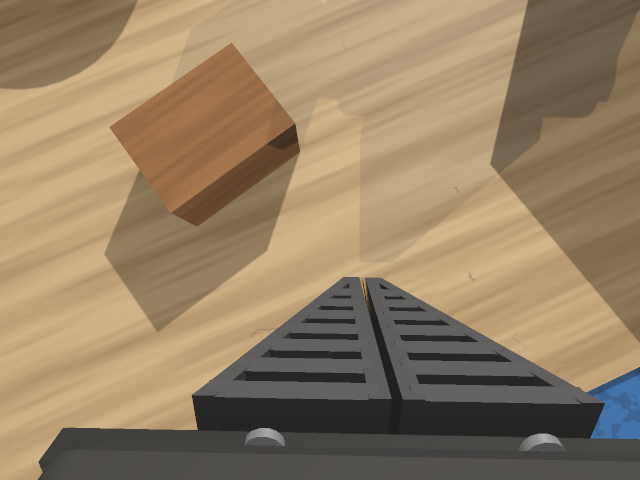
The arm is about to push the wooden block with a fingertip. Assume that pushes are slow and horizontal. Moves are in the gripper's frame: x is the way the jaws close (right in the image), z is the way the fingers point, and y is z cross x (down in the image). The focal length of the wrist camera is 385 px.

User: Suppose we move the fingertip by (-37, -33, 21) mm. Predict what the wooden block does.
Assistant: It slides along with almost no turn.
